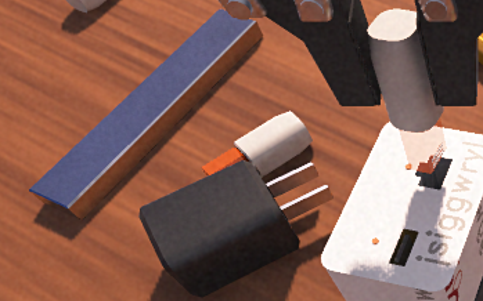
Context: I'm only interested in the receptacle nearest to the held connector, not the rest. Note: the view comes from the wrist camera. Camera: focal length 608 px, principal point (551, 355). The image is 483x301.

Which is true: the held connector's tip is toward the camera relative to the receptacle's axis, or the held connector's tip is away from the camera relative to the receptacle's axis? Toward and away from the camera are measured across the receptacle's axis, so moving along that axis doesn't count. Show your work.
Tip at (429, 159), receptacle at (435, 172)
Gap along the axis ≈ 7.4 mm
Pushed straight in, it lands at (433, 176)
Its miss has a component of 3.9 px toward the camera
Scale that way ≈ 2.55 px/mm
Offset = 3.9 / 2.55 = 1.5 mm
So: toward

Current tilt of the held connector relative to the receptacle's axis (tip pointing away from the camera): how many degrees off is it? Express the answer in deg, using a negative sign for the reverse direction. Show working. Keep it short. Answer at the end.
If it were straight, the held connector would be seen about 44° from end-on
It's seen about 51° from end-on
Its top leans 51 - 44 = 7° away from the camera, so its tip points toward the camera
So: -7

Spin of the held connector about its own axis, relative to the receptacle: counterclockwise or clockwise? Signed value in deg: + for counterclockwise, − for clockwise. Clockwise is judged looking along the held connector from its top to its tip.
-3

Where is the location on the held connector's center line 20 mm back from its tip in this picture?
(413, 99)

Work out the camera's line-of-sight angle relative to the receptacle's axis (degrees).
43°

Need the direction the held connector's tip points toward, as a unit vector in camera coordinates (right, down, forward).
[0.03, 0.52, 0.85]

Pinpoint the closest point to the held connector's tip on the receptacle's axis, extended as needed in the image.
(430, 154)

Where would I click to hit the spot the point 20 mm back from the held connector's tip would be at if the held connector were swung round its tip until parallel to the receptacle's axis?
(414, 105)
